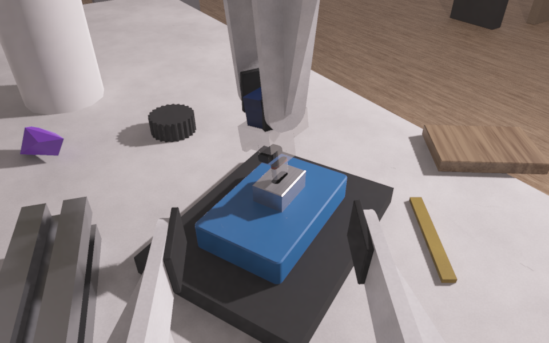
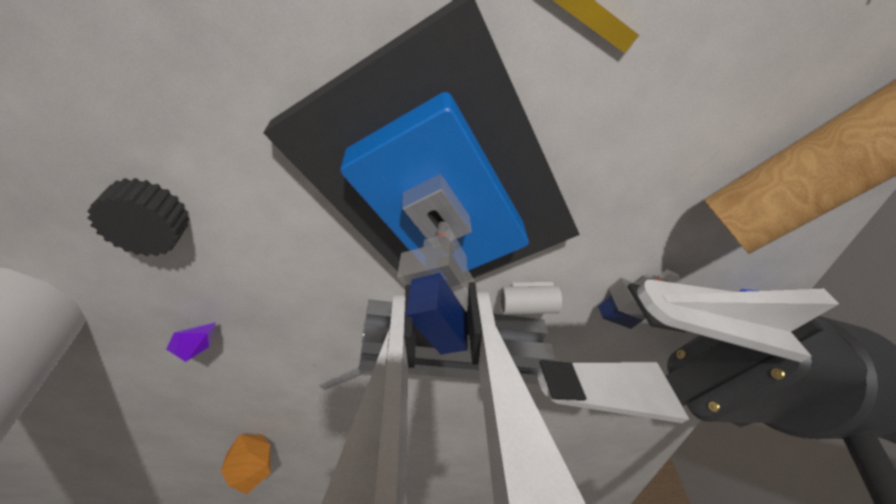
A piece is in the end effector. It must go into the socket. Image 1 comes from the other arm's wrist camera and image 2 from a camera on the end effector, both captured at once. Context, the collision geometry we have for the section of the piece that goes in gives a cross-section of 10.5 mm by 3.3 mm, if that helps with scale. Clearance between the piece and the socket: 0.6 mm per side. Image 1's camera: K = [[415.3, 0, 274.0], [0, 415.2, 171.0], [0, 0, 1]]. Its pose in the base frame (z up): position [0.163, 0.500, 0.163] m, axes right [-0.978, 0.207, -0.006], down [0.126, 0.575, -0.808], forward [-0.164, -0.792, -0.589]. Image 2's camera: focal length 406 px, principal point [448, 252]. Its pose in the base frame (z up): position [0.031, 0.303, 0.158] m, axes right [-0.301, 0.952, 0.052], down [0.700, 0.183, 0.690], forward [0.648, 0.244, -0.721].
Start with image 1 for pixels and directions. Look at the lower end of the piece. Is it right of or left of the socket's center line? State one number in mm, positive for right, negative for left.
0
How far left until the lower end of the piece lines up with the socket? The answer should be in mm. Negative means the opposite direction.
0
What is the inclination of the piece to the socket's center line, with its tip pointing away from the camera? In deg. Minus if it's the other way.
-3.5
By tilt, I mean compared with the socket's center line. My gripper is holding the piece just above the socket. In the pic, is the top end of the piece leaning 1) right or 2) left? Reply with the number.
2
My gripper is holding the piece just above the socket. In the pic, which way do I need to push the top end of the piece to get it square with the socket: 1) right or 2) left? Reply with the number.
1
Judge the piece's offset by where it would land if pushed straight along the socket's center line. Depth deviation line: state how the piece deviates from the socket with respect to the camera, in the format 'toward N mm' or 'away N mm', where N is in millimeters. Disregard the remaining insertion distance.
toward 4 mm
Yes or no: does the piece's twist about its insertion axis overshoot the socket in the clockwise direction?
Yes
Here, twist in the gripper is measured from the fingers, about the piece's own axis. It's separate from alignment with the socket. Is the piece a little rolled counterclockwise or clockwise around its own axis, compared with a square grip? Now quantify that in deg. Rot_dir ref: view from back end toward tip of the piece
Counterclockwise, 23.6°
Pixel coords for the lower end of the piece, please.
[280, 174]
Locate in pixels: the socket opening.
[279, 177]
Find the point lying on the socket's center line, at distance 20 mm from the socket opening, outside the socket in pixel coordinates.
[279, 144]
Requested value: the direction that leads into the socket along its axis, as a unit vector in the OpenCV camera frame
[0.01, 0.81, 0.59]
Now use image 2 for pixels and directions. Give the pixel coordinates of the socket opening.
[438, 221]
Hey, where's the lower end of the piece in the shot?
[447, 231]
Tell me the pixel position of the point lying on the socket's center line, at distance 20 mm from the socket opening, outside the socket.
[440, 257]
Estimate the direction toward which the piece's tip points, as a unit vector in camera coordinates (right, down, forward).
[0.06, -0.74, 0.68]
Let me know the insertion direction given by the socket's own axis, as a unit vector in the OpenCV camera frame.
[-0.05, -0.69, 0.72]
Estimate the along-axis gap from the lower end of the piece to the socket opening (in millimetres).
4 mm
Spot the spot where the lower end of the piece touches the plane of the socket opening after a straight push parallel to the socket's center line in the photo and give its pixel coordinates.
[446, 223]
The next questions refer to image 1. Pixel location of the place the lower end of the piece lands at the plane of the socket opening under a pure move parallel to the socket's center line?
[280, 181]
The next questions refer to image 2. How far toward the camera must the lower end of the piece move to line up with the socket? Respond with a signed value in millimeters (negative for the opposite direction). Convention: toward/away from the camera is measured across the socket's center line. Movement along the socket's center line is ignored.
2
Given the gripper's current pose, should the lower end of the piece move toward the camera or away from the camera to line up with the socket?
Toward
